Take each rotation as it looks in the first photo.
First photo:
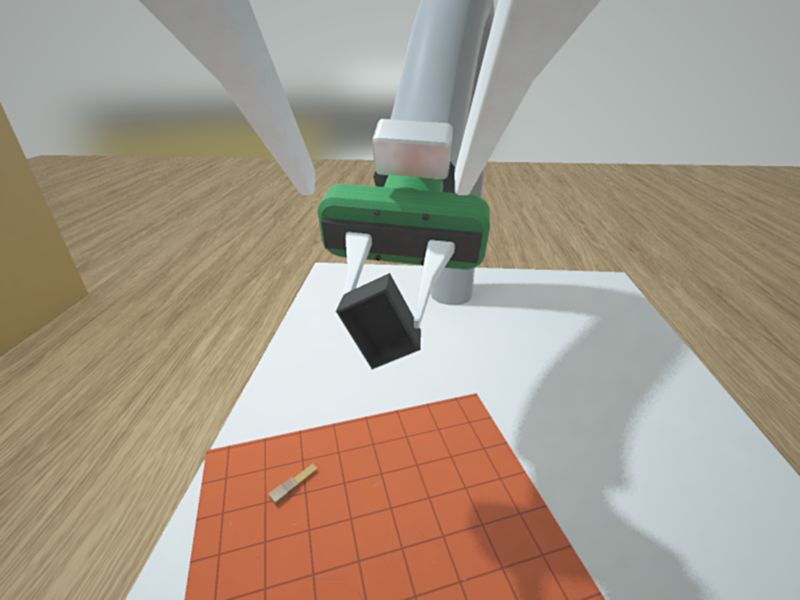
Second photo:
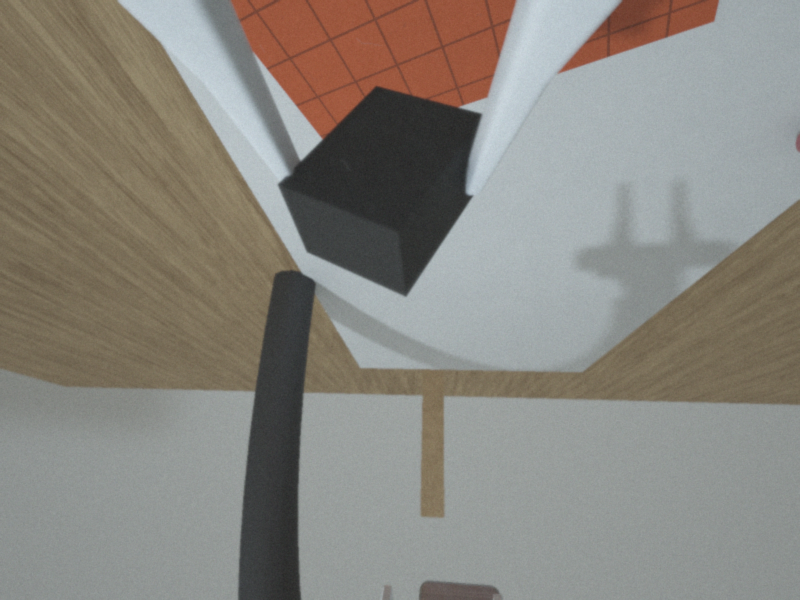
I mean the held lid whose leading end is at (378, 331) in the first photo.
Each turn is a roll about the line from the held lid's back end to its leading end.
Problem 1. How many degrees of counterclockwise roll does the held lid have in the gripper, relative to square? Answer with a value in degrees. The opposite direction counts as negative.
+30
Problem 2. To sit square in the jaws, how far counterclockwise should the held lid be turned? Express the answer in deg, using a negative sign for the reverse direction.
-30
